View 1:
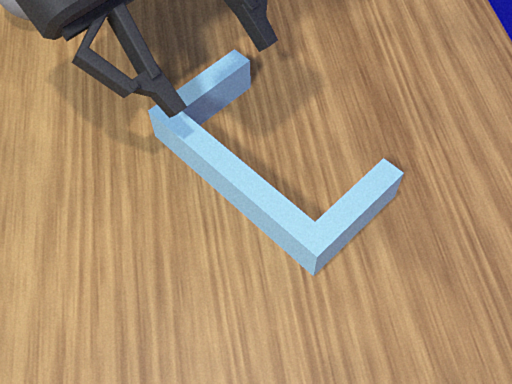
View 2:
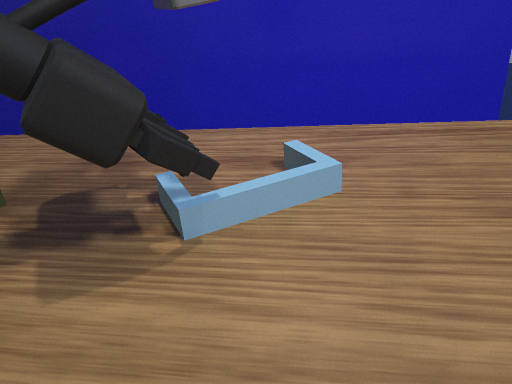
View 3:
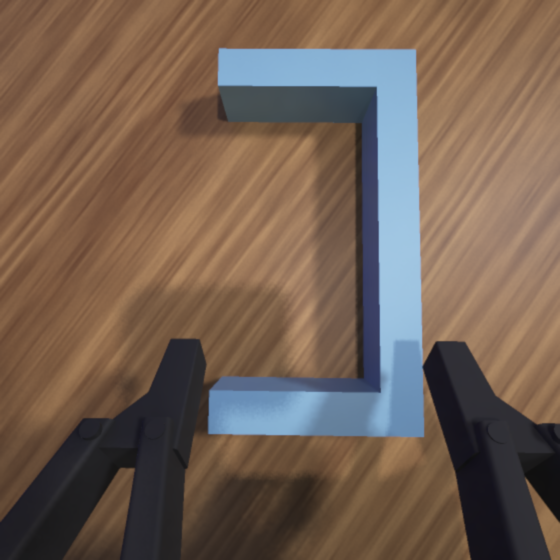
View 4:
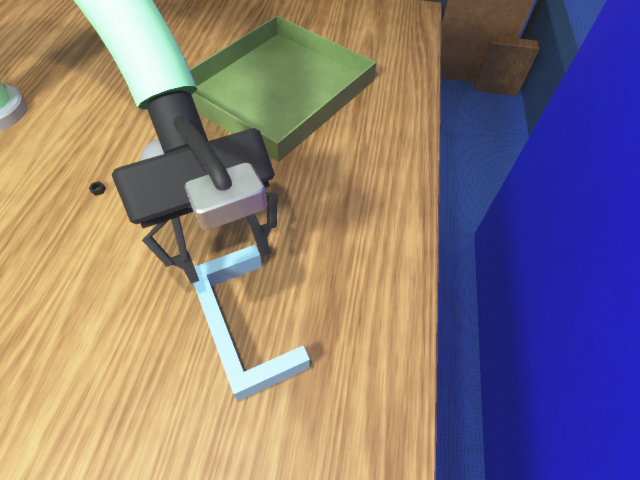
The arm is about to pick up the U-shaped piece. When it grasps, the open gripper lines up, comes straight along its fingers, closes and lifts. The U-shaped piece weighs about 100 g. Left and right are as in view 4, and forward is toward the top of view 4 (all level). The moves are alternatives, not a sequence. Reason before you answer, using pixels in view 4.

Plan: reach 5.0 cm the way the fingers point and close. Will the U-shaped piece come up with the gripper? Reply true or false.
Open fingertips: [216, 324] and [277, 299]
Their height above the table: 1.8 cm
Way in: a finger hits the U-shaped piece at [201, 305].
Answer: false

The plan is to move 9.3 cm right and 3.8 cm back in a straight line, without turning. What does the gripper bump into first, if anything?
Path of the gripper's tip: [231, 267] to [320, 302]
Height above the table: 5.0 cm to 5.0 cm
Nothing is in the way.
Answer: Nothing

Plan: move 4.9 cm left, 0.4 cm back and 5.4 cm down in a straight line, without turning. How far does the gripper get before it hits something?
Path of the gripper's tip: [231, 267] to [193, 294]
Height above the table: 5.0 cm to -0.4 cm
After 3.0 cm, a finger hits the U-shaped piece at [249, 258].
Answer: About 3.0 cm

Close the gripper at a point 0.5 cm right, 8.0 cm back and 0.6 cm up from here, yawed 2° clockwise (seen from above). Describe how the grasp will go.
Open fingertips: [189, 353] and [260, 326]
Their height above the table: 5.5 cm
Way in: clear.
Between the pads: nothing. They close 3.0 cm to the side of it.
Answer: The fingers miss it, and close on air.

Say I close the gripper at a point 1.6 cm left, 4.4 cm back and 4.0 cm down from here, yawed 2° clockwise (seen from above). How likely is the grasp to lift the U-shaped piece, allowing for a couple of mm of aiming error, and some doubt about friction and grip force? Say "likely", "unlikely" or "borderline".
Open fingertips: [184, 334] and [247, 311]
Their height above the table: 1.0 cm
Way in: clear.
The fingers overlap it by 3.6 cm from their tips.
Width at the pads: 1.6 cm
Once gripped, the pads press on it head-on.
Weight: about 100 g
Center of mass: [234, 322]
The pads can hold that.
Answer: likely

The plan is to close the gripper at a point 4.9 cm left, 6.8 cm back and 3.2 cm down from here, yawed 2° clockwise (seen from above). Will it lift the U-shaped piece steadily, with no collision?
Open fingertips: [144, 354] and [212, 329]
Their height above the table: 1.7 cm
Way in: a finger hits the U-shaped piece at [205, 307].
Answer: No.

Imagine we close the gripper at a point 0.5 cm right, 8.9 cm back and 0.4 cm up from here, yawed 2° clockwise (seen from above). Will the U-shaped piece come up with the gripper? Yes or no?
Open fingertips: [188, 364] and [260, 335]
Their height above the table: 5.3 cm
Way in: clear.
Between the pads: nothing. They close 2.7 cm to the side of it.
Answer: No

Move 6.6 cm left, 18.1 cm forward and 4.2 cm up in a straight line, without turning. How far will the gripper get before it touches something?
Path of the gripper's tip: [231, 267] to [187, 117]
Height above the table: 5.0 cm to 9.2 cm
Nothing is in the way.
Answer: All the way
